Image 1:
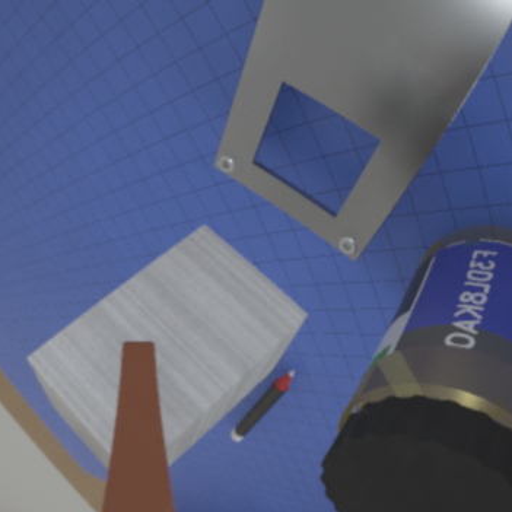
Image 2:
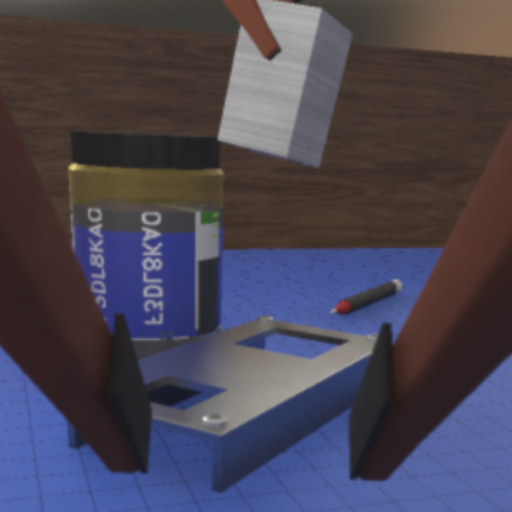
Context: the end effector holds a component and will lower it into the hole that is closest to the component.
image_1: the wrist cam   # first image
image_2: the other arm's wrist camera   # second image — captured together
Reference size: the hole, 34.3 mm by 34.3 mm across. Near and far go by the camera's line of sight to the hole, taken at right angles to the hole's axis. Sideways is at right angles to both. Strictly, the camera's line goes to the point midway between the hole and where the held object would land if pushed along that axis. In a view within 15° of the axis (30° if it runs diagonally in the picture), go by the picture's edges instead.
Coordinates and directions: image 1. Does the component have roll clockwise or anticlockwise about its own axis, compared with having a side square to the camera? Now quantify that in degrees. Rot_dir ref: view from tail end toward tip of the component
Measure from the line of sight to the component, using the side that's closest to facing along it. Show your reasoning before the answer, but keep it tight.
Across its tip, its midline runs from [197, 262] to [288, 345]
Square to the camera, that would run from [200, 254] to [282, 350]
So it's rolled about 15° anticlockwise
=> Anticlockwise, 15 degrees

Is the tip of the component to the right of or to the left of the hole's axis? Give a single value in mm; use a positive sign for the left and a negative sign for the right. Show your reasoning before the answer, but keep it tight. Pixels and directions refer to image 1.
Tip at [242, 302], hole at [311, 151]
Gap along the axis ≈ 66.6 mm
Pushed straight in, it lands at [347, 177]
Its miss has a component of 44.2 px to the right
Scale that way ≈ 3.22 px/mm
Offset = 44.2 / 3.22 = 13.7 mm
=> -13.7

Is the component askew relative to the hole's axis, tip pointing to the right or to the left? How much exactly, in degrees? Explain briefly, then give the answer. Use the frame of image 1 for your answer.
Tip at [242, 302]
30 mm back along its center line: [141, 388]
If it were straight, that would be at [159, 395]
The difference has a component of 17.3 px to the left
At about 5.1 px/mm, that's 17.3 / 5.1 = 3.4 mm
Its tail end leans asin(3.4 / 30) = 7° that way, so its tip points to the right
=> Right, 7 degrees

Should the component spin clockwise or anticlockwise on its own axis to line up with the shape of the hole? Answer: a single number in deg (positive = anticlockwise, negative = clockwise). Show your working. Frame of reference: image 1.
Across its tip, its midline runs from [197, 262] to [288, 345]
Matched to the hole, that would run from [197, 261] to [287, 346]
So it's rolled about 2° anticlockwise
=> -2

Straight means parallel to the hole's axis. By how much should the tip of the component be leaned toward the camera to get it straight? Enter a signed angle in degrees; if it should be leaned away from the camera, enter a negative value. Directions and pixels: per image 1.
-10°

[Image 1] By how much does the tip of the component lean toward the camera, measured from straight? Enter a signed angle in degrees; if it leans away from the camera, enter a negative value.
10°
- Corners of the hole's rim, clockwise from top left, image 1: [282, 80], [381, 140], [335, 218], [251, 163]
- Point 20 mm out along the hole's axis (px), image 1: [284, 177]
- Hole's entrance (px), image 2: [292, 342]
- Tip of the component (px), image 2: [269, 154]
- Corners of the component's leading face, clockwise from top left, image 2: [217, 140], [286, 157], [318, 168], [254, 151]
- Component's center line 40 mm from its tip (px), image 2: [297, 30]
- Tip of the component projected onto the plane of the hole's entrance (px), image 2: [262, 336]

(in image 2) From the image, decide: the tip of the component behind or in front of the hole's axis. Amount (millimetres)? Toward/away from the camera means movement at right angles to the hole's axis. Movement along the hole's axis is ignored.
Behind, 7.3 mm

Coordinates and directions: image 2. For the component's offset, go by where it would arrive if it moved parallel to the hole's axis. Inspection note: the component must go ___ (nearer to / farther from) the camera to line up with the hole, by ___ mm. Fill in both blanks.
Nearer to, 7.3 mm

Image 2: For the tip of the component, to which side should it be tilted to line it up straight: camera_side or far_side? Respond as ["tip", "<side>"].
["tip", "far_side"]

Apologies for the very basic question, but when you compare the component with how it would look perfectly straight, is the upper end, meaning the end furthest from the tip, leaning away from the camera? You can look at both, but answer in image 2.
Yes
